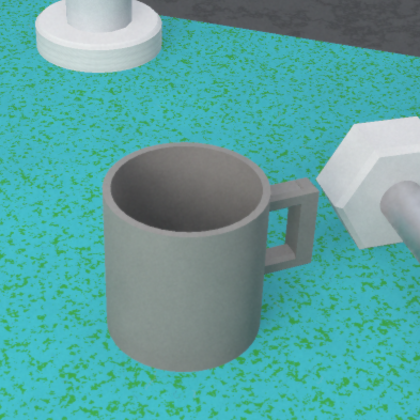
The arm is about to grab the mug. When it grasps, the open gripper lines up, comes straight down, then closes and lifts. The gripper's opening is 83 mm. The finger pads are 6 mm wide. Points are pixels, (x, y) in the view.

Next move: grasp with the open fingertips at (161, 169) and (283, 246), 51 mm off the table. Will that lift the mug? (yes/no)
yes
